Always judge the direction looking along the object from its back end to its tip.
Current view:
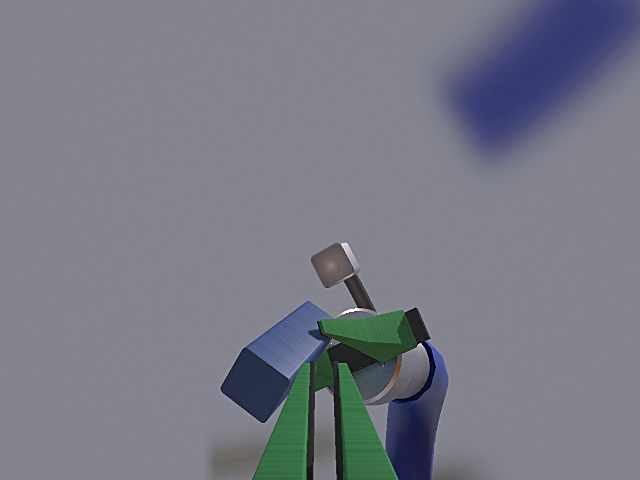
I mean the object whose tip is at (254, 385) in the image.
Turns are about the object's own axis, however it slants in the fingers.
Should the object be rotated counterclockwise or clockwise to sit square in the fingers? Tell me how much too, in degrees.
29° counterclockwise
